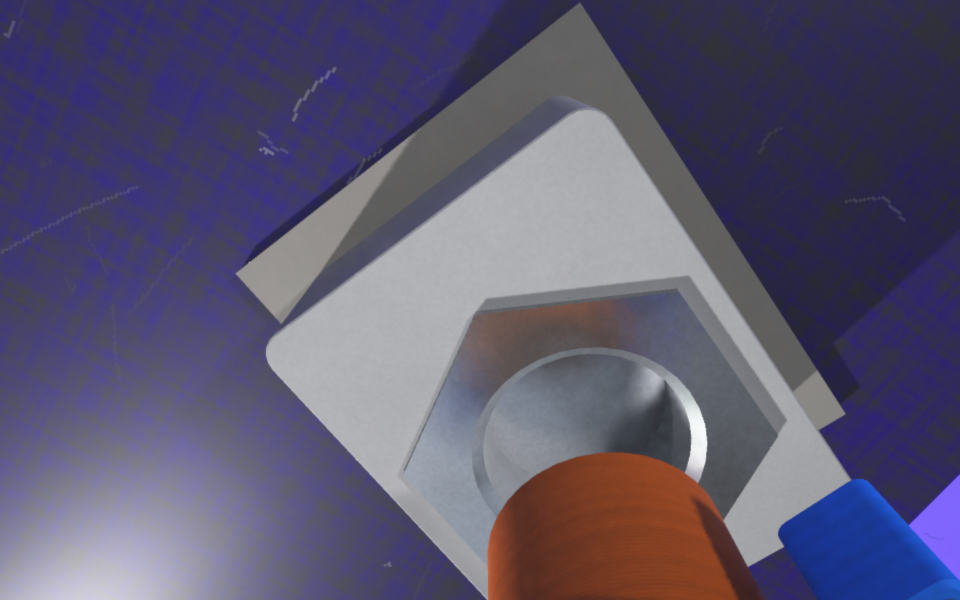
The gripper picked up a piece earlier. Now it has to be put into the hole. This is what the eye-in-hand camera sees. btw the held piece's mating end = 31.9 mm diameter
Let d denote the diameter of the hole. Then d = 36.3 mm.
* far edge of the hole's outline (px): [611, 539]
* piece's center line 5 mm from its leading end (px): [612, 582]
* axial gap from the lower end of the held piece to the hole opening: 27 mm
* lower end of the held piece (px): [605, 555]

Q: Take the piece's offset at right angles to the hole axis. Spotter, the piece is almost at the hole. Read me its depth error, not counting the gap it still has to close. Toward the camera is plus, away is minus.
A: +2 mm

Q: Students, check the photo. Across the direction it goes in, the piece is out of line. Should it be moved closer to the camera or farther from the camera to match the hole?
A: Farther
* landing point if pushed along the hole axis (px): [578, 449]
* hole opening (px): [588, 455]
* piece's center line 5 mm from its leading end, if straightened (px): [612, 582]
